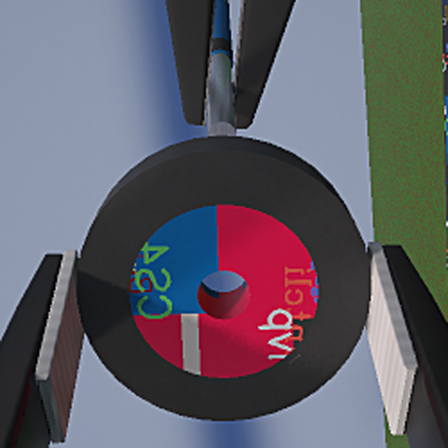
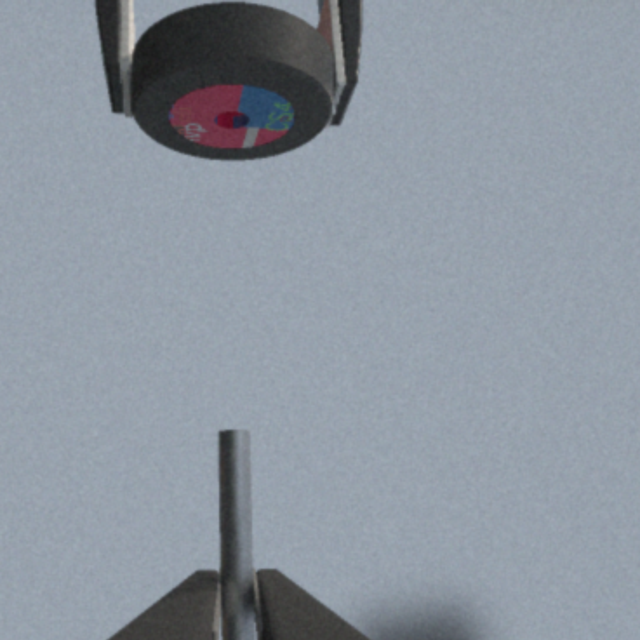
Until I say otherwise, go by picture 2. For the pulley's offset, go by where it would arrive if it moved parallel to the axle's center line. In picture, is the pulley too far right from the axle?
Yes
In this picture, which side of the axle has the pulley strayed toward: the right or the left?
It has strayed toward the right.
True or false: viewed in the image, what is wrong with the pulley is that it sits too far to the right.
True
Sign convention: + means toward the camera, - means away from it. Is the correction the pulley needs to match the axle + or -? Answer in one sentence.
The correction is -.
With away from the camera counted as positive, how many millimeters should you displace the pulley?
4.1 mm
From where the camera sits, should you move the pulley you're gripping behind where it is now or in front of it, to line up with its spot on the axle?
Behind
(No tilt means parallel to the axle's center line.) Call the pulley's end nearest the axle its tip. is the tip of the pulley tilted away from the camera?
yes
